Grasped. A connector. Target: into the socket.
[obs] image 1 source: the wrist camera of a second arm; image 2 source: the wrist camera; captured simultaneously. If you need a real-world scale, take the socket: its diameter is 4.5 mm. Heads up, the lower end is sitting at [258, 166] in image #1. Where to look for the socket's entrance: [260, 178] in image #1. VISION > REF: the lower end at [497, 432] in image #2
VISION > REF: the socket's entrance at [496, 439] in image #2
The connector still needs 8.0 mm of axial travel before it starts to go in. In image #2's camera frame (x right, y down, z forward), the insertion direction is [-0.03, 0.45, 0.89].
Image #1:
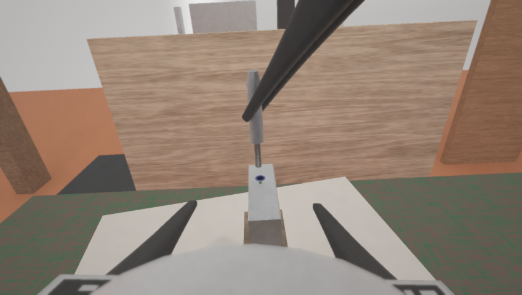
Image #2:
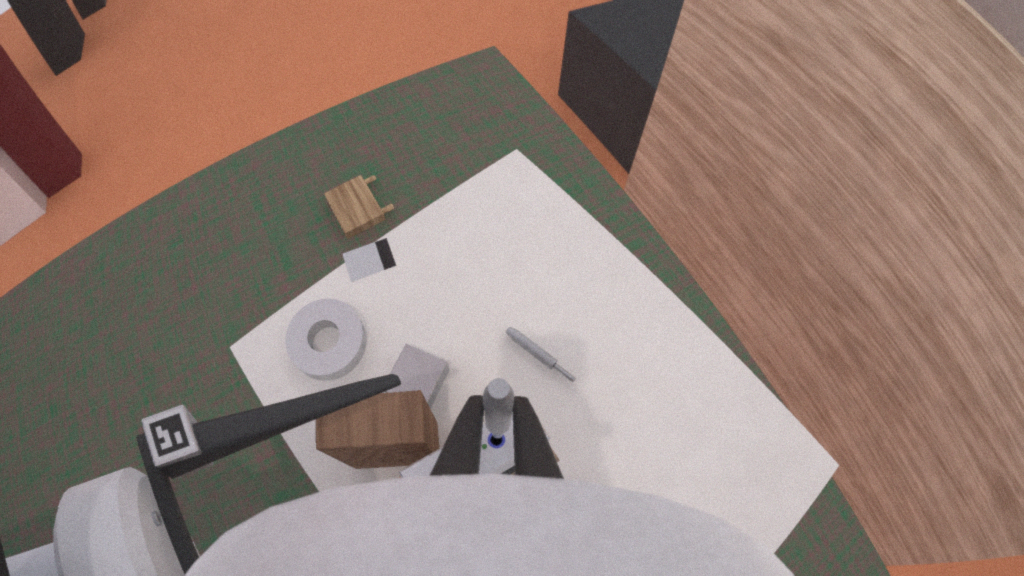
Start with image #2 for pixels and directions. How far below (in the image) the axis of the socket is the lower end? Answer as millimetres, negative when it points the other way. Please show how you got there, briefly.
Lower end at [497, 432], socket at [496, 439]
Gap along the axis ≈ 8.0 mm
Pushed straight in, it lands at [497, 436]
Its miss has a component of 2.9 px up in the image
Scale that way ≈ 2.67 px/mm
Offset = 2.9 / 2.67 = 1.1 mm
So: -1.1
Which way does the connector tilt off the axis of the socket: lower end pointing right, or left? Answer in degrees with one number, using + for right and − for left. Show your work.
Lower end at [497, 432]
50 mm back along its center line: [498, 397]
If it were straight, that would be at [498, 397]
The difference has a component of 0.0 px right
At about 3.86 px/mm, that's 0.0 / 3.86 = 0.0 mm
Its top leans asin(0.0 / 50) = 0° that way
So: 0
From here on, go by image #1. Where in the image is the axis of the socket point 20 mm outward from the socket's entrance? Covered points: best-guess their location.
[258, 150]
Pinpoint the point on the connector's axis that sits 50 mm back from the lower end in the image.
[253, 88]
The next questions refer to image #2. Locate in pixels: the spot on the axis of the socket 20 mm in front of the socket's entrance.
[496, 429]
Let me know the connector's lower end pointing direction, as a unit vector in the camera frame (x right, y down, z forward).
[-0.03, 0.45, 0.89]
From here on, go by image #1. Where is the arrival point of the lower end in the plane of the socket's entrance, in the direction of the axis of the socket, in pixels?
[259, 177]
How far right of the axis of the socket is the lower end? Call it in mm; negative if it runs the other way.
-0.7
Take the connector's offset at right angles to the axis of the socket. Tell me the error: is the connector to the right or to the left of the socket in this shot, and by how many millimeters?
To the left, 0.7 millimeters
